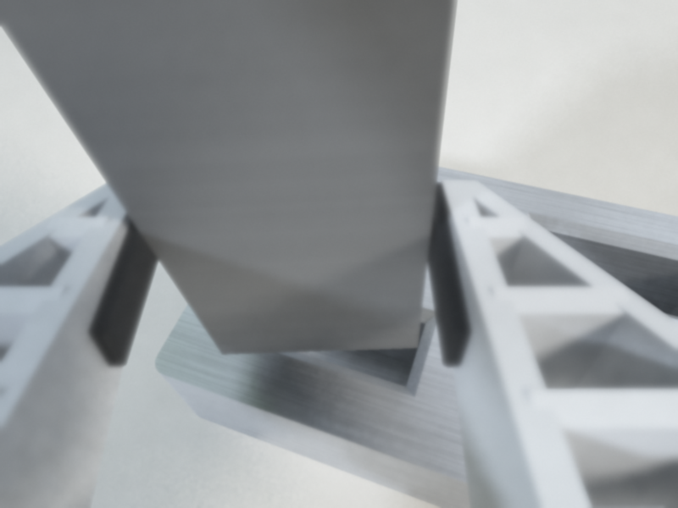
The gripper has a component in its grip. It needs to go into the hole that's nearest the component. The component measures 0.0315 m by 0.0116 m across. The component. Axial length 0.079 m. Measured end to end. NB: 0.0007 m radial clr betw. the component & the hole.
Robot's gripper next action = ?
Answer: Roll the component 20° clockwise, as seen from its top. Move the component 1.7 mm to the right and 3.3 mm away from the viewer. Then push it straight in.

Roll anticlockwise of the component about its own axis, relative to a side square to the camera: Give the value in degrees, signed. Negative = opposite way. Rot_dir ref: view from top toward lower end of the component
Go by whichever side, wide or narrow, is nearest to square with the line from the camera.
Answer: -13

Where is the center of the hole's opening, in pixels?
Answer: (329, 323)

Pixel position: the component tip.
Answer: (319, 318)

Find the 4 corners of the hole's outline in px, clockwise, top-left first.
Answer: (264, 272), (426, 318), (406, 382), (235, 328)

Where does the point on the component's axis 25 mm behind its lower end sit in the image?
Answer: (298, 231)

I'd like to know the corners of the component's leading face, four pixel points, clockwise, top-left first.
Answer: (230, 292), (411, 284), (417, 347), (222, 354)

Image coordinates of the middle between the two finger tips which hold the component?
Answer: (294, 199)

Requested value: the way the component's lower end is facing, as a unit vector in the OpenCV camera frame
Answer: [0.08, 0.55, 0.83]

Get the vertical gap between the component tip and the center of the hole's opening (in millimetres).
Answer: 8.6

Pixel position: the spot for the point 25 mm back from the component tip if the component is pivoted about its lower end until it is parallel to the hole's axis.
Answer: (300, 226)

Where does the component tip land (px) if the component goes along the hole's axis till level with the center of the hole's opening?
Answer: (324, 341)
